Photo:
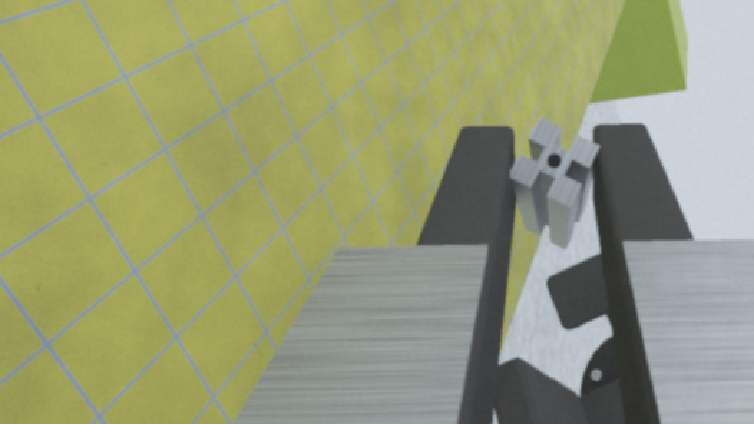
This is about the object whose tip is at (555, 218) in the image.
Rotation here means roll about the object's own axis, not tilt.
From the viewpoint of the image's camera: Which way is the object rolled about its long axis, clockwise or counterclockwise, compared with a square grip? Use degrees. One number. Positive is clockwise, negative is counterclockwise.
28
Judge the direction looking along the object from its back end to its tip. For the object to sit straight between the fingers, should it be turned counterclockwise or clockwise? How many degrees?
28 degrees counterclockwise
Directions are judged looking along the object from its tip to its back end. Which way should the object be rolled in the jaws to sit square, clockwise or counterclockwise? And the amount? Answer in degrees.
28 degrees clockwise
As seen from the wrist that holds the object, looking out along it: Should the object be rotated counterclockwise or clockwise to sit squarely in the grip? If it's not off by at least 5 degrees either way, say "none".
counterclockwise
